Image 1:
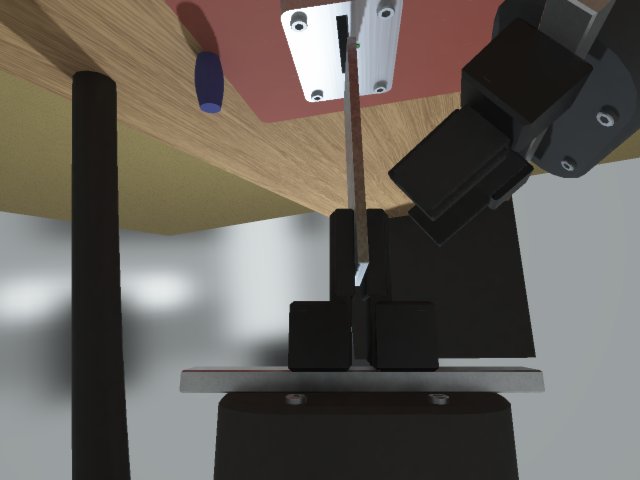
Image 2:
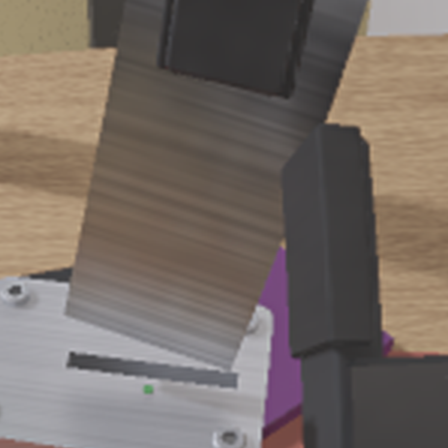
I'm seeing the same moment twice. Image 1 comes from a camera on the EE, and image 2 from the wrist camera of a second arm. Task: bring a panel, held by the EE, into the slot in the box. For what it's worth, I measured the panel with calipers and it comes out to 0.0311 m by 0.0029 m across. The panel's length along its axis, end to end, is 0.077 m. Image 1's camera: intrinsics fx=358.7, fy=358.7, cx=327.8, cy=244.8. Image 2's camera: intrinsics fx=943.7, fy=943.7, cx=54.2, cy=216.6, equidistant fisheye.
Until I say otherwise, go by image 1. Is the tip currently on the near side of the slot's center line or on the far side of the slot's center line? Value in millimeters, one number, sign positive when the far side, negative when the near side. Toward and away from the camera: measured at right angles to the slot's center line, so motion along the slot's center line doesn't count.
0.6

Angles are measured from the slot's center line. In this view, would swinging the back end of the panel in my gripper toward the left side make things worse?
Yes

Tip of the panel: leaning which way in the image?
Right

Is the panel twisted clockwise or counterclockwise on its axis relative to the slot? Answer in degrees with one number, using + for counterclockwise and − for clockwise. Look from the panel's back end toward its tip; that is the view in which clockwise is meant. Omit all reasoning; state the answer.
-6

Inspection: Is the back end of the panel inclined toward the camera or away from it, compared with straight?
The back end is inclined 11° toward the camera.

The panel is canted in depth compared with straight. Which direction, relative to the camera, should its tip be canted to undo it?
Toward the camera
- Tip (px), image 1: (349, 72)
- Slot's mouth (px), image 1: (344, 47)
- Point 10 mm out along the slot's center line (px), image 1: (346, 72)
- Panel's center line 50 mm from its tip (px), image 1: (355, 195)
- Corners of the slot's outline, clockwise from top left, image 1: (335, 16), (347, 14), (351, 72), (341, 73)
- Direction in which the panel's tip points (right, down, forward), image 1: [-0.02, -0.95, 0.30]
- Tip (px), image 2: (148, 338)
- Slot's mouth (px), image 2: (151, 370)
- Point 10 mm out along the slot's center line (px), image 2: (152, 334)
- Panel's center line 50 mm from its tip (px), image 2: (215, 106)
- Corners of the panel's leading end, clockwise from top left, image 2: (68, 305), (233, 360), (230, 372), (63, 316)
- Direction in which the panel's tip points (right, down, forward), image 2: [-0.13, 0.75, 0.65]
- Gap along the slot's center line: 9.7 mm
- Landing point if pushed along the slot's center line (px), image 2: (148, 373)
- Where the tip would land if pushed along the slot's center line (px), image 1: (346, 48)
